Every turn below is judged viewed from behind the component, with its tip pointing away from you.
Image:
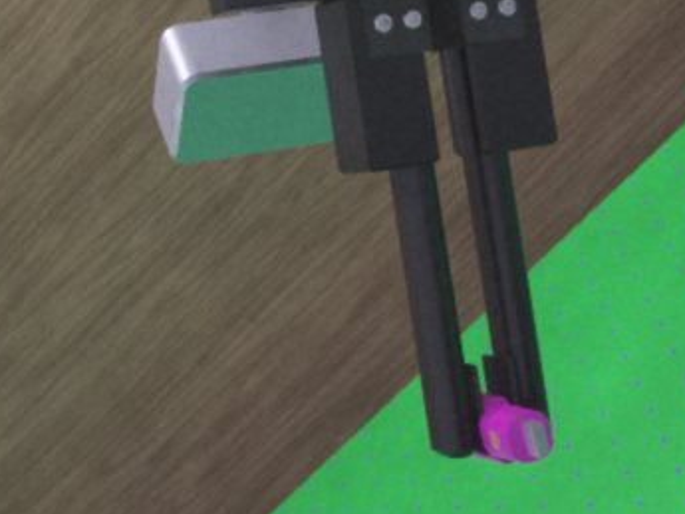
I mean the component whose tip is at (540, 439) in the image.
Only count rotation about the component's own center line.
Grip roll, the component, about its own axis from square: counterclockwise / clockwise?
clockwise
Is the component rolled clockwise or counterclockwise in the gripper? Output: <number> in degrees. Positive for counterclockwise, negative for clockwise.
-6
